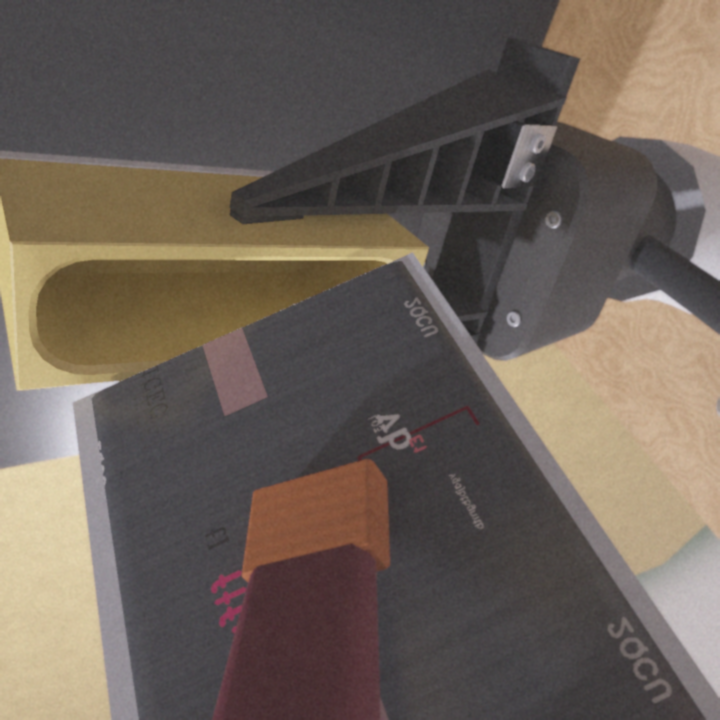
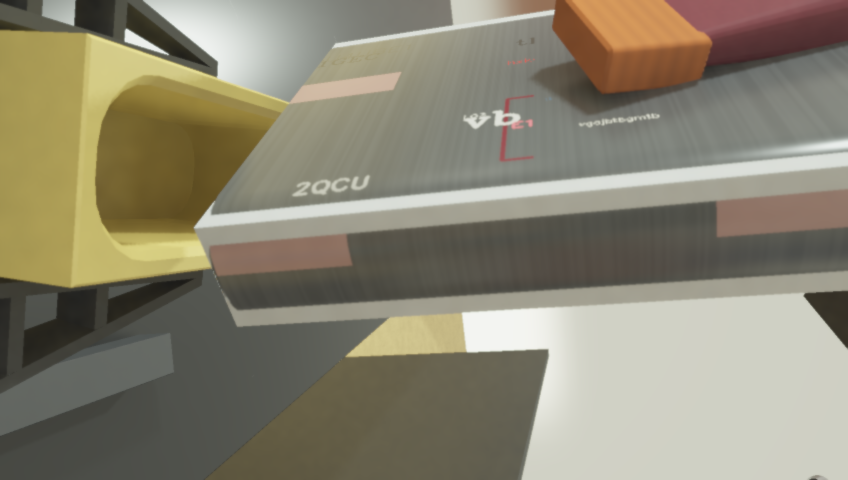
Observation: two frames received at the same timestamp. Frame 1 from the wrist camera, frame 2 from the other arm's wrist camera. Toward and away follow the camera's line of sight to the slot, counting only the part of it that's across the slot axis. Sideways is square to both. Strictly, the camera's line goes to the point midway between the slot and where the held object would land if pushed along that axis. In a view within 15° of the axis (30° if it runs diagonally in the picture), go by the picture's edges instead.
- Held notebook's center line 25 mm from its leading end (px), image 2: [433, 139]
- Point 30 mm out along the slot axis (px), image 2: [417, 194]
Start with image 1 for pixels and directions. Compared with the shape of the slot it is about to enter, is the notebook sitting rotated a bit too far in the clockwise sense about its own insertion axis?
No
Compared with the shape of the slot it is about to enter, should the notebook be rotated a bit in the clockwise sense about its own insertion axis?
Yes
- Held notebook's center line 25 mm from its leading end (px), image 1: [297, 441]
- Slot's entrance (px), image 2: [261, 179]
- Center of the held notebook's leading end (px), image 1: [261, 349]
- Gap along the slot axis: 7 mm
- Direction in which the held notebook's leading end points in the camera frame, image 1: [-0.36, -0.70, 0.62]
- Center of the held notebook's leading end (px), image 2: [296, 155]
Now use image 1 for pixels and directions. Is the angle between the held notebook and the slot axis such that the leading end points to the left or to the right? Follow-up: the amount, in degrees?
9° right
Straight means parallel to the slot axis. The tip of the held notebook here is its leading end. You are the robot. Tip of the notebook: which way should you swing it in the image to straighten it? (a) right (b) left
b
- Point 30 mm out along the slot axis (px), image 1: [300, 394]
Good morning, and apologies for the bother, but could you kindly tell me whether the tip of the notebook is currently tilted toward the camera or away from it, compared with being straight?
Toward
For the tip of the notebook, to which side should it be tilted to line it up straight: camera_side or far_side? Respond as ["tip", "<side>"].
["tip", "far_side"]
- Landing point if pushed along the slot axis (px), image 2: [258, 152]
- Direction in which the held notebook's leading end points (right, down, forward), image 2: [-0.97, 0.08, 0.22]
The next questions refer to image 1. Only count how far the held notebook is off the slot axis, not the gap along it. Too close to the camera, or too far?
Too far.
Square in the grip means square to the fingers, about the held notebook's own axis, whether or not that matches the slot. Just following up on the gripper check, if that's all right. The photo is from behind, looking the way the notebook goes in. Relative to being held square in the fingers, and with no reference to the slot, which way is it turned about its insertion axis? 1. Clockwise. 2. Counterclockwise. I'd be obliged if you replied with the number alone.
1
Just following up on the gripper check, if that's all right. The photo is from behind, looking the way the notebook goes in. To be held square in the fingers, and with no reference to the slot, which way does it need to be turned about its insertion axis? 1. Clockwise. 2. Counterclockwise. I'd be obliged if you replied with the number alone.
2
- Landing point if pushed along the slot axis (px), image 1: [249, 331]
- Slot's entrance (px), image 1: [244, 312]
